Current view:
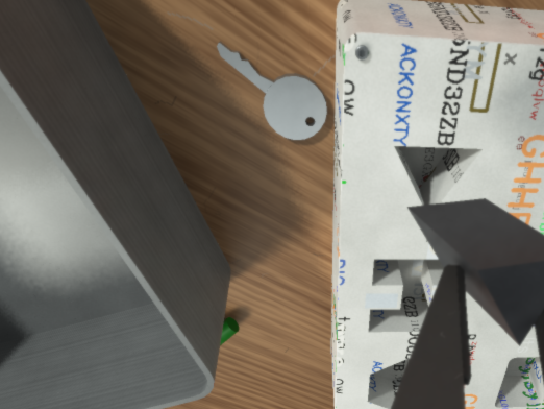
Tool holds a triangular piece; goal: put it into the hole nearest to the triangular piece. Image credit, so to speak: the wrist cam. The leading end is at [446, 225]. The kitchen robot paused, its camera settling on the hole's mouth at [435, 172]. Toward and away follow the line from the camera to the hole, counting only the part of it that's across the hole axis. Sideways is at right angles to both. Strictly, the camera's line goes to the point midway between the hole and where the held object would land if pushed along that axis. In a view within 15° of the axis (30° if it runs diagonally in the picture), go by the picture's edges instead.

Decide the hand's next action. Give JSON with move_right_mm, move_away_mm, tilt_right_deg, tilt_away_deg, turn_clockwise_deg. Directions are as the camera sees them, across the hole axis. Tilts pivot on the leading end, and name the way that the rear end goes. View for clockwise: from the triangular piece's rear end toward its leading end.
{"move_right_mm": 3.0, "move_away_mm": -2.8, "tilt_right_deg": -14, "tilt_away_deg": 9, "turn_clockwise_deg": 4}
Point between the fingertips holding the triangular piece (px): [495, 270]
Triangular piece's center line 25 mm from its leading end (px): [476, 251]
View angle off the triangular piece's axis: 28 degrees
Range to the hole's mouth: 21.3 cm
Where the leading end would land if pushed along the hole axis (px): [430, 181]
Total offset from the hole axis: 4.1 mm
